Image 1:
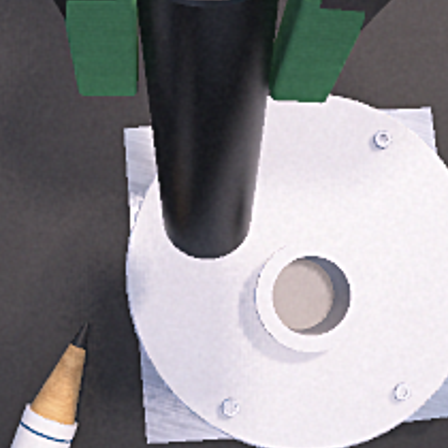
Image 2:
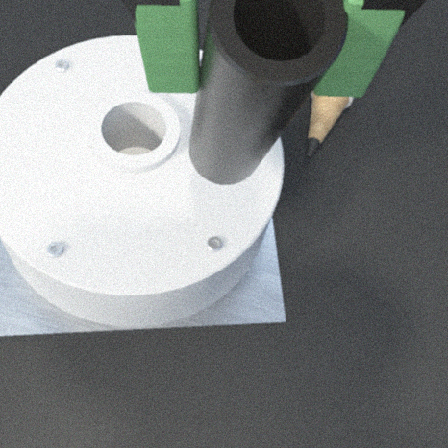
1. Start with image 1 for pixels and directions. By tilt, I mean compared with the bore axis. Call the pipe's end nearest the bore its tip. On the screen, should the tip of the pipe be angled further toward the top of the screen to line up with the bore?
Yes
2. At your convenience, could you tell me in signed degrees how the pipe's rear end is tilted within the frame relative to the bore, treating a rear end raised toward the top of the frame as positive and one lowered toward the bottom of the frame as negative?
+20°
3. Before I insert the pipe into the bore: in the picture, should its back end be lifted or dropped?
Dropped
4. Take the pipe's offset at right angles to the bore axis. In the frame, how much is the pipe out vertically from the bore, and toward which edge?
19.3 mm, toward the top edge
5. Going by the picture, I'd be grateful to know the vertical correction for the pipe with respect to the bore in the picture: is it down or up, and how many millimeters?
Down, 19.3 mm
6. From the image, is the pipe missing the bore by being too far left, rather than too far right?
Yes
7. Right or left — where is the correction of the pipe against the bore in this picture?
Right
